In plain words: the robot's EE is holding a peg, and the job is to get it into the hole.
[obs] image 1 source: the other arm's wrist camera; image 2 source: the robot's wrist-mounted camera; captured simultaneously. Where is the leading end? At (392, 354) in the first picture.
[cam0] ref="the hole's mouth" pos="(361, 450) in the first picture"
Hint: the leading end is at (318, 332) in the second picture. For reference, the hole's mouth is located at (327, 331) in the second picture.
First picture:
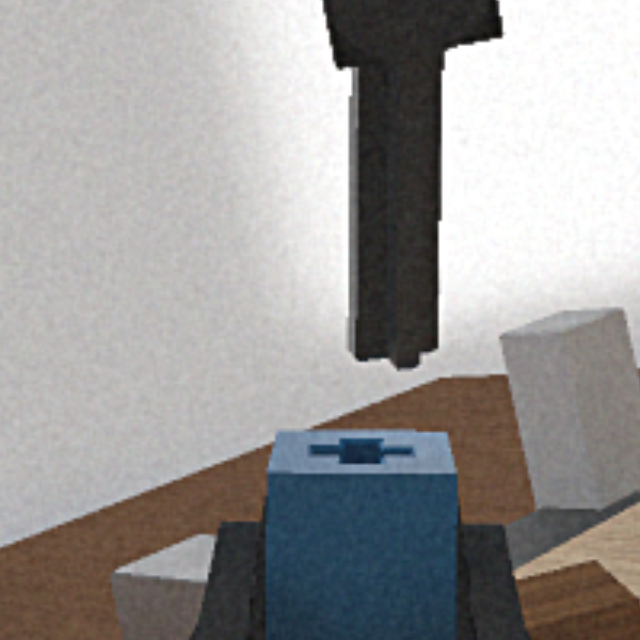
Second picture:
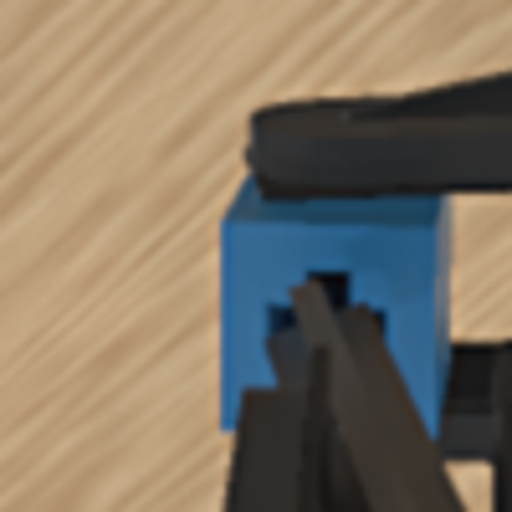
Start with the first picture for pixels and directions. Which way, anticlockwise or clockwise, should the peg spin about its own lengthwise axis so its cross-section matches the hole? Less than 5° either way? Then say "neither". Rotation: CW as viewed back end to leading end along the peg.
Clockwise
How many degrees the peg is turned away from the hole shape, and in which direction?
18.5° counterclockwise
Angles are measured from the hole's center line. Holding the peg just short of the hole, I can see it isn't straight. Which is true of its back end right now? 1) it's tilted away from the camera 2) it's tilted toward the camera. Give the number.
2
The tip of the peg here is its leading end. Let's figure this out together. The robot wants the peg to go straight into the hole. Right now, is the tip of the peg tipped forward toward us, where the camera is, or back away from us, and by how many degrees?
Back away from us, 13.4 degrees.
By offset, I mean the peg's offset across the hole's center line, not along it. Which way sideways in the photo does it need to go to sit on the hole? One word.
left
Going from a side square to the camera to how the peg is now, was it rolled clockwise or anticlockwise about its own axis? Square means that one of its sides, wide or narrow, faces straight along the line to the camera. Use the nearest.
Anticlockwise
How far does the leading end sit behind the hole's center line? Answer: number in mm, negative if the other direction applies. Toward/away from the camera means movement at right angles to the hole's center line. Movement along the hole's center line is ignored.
0
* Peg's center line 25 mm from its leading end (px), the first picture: (396, 109)
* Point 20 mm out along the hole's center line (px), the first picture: (362, 248)
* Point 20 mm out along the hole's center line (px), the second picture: (299, 416)
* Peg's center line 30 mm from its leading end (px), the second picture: (374, 473)
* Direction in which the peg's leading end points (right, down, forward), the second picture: [-0.13, -0.06, 0.99]
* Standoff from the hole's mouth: 10 mm
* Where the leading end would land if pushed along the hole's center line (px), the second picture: (331, 295)
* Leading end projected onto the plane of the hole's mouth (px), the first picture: (392, 451)
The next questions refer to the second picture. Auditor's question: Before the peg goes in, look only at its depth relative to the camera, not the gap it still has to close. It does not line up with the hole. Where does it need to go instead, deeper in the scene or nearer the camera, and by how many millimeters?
Deeper in the scene, 3 mm
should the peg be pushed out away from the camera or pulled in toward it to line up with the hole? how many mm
pushed out away from the camera, 3 mm
